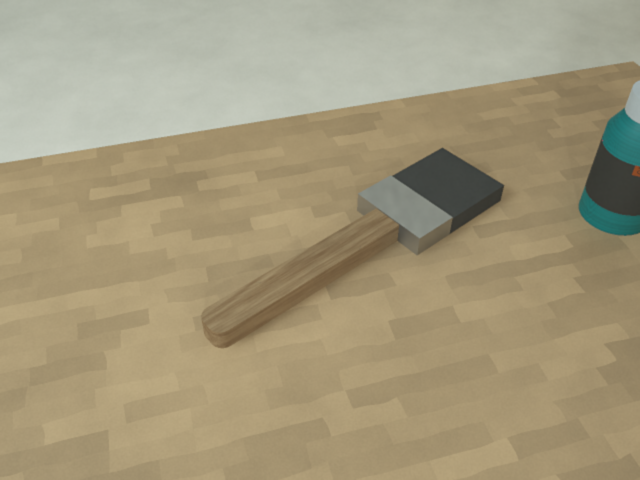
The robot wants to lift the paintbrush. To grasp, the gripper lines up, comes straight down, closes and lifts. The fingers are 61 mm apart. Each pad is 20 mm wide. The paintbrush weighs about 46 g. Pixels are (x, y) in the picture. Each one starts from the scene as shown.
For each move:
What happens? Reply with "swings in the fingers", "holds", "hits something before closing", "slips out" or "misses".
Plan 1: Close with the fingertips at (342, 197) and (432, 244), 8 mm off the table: holds
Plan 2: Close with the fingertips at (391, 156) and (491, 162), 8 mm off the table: slips out
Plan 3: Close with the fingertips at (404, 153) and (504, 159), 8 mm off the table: slips out
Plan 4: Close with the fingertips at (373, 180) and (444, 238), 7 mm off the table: holds
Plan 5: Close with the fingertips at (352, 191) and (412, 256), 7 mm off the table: holds
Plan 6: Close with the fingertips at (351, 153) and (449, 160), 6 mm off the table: hits something before closing
